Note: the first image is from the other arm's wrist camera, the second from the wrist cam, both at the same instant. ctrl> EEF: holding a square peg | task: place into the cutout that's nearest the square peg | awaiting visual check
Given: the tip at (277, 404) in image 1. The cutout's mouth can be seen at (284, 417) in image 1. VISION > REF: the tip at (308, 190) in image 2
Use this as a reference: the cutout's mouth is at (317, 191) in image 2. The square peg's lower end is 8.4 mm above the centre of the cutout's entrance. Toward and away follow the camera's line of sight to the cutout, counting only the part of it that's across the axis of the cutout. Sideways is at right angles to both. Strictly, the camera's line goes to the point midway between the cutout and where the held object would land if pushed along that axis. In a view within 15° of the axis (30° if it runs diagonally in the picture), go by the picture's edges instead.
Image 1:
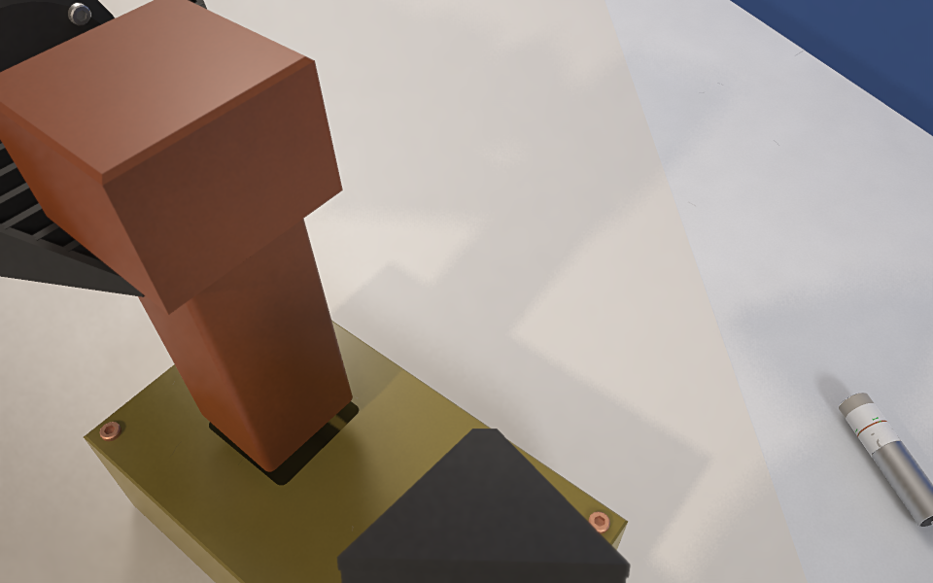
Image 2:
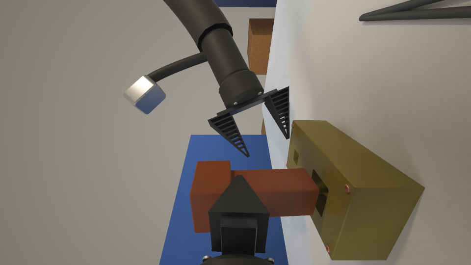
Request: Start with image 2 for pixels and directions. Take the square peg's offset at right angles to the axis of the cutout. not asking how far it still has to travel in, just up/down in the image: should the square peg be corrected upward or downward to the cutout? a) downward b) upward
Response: a

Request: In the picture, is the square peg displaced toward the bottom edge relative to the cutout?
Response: No

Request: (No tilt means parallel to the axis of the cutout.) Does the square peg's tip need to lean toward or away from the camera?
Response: It needs to lean toward the camera.

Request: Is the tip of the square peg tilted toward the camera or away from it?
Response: away

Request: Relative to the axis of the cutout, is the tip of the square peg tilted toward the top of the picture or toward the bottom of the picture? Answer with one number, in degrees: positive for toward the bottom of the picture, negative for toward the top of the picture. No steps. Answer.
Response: -2.0

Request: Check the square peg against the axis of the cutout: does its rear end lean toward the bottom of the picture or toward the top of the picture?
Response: down

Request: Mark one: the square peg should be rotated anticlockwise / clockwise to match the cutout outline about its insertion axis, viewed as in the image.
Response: anticlockwise

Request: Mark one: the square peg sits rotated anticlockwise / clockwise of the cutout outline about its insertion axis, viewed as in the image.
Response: clockwise

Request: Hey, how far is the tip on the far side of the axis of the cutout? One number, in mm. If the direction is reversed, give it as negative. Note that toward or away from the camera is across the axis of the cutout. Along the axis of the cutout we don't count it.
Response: 0
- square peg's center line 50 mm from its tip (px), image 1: (225, 276)
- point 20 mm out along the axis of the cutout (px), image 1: (271, 376)
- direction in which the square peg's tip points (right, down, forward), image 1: [0.05, 0.67, 0.74]
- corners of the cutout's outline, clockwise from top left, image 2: (313, 168), (329, 190), (321, 218), (308, 193)
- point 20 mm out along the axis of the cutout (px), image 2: (295, 191)
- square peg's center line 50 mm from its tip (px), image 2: (253, 192)
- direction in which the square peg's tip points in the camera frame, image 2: [1.00, -0.01, 0.06]
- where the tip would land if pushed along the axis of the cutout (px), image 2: (317, 190)
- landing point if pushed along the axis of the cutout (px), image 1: (282, 420)

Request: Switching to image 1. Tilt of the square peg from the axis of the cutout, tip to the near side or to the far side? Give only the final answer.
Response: near side

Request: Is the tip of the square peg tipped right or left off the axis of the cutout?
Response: right

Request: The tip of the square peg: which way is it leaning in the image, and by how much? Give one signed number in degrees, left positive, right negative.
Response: -2.1°
